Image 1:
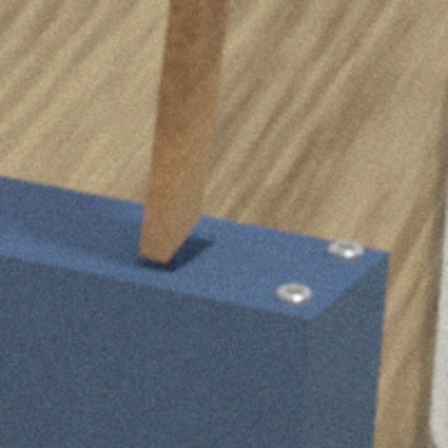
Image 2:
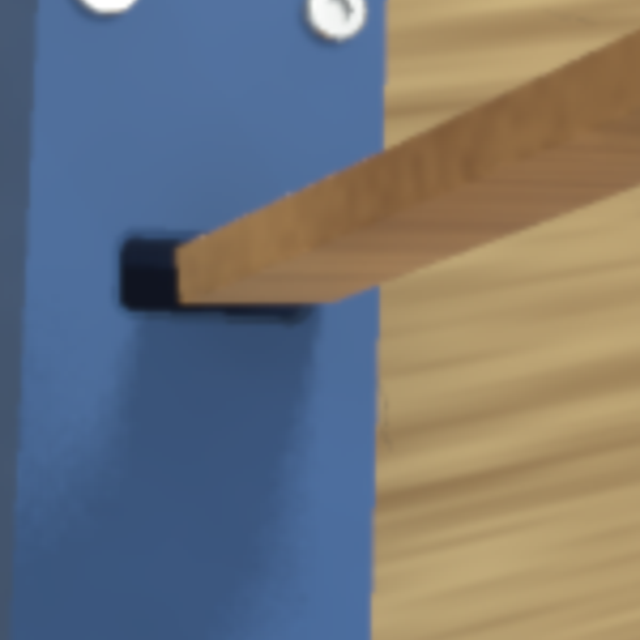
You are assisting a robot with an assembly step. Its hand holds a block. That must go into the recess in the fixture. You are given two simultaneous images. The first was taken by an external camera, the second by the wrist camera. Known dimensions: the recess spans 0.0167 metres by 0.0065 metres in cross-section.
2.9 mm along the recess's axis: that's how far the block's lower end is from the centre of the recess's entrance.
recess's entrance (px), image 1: [176, 250]
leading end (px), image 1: [169, 239]
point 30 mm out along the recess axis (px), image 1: [184, 78]
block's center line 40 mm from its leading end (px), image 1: [196, 26]
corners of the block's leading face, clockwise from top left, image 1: [174, 215], [196, 222], [164, 263], [142, 257]
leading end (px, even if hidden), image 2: [255, 276]
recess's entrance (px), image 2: [215, 277]
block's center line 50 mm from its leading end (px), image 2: [582, 138]
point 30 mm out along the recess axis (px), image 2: [334, 251]
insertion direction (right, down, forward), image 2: [-0.52, 0.09, 0.85]
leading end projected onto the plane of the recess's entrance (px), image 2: [244, 278]
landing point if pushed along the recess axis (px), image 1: [169, 255]

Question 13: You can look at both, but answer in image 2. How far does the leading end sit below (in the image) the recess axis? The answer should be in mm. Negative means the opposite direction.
0.7

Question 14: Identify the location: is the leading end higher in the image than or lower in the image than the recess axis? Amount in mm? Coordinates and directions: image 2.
lower, 0.7 mm

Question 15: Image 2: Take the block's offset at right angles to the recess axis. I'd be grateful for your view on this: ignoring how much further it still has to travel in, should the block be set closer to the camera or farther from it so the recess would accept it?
closer

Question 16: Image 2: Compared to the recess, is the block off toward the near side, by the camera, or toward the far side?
Toward the far side, 2.5 mm.

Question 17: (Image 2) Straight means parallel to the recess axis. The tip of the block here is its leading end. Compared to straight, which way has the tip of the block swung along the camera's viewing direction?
Toward the camera

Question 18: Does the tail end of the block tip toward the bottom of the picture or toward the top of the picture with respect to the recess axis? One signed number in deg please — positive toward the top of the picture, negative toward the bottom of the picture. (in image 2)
6

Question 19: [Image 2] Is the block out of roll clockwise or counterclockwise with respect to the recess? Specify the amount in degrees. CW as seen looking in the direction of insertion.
counterclockwise, 4°
